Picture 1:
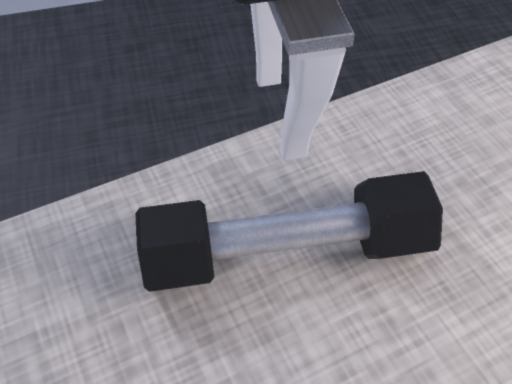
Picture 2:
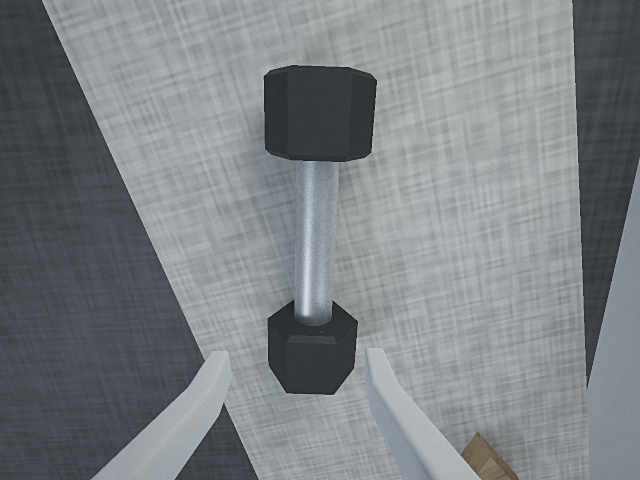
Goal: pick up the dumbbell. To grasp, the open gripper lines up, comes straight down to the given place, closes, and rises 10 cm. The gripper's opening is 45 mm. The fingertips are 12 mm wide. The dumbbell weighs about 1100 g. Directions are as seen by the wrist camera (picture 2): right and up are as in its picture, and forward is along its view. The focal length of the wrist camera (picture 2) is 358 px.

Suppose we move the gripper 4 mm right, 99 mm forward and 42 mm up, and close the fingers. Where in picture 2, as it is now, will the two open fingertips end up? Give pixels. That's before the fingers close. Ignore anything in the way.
(277, 240) and (351, 238)

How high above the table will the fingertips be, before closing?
19 mm

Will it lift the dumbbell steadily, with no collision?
Yes
